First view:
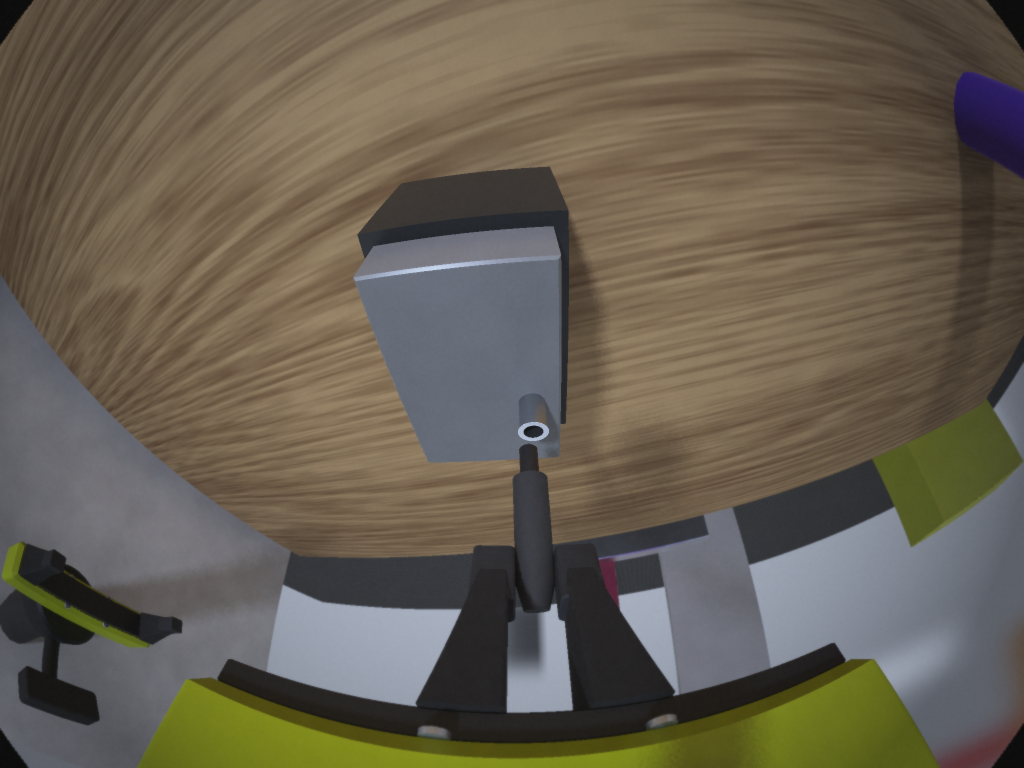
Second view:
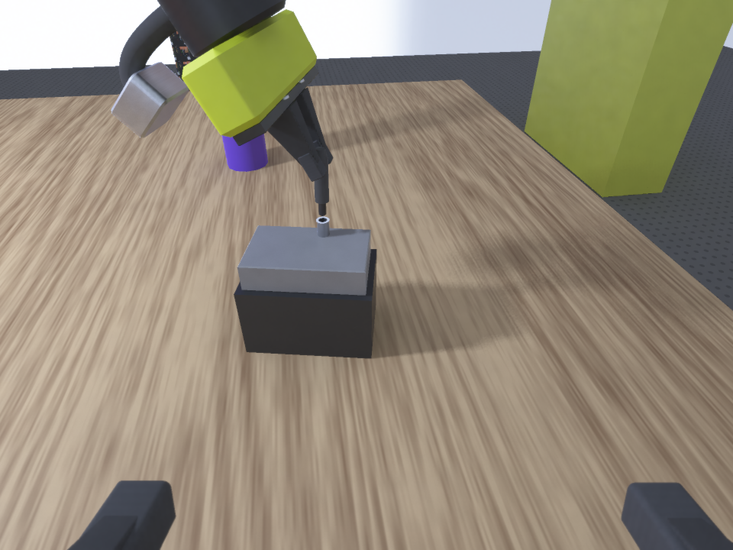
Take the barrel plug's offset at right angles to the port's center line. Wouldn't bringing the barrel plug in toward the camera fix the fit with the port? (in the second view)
No
